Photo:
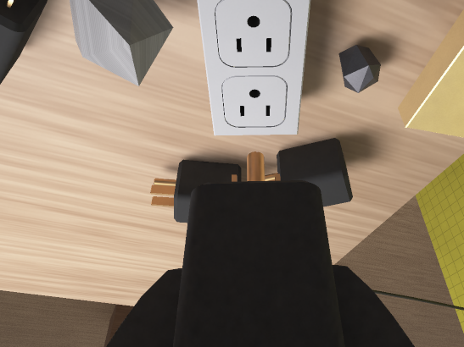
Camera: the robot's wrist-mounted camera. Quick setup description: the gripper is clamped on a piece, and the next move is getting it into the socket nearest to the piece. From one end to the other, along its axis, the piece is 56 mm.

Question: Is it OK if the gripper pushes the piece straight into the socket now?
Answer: Yes. It's lined up and straight, so slide it straight in.
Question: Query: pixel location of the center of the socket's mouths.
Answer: (253, 34)
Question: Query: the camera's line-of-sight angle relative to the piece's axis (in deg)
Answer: 51
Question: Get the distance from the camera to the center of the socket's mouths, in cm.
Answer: 17.1 cm
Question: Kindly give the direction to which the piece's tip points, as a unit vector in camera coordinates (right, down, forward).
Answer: [-0.03, -0.73, 0.68]
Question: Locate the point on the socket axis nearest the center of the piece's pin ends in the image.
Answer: (255, 169)
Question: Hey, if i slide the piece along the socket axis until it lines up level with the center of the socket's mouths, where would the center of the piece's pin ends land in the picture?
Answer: (253, 34)
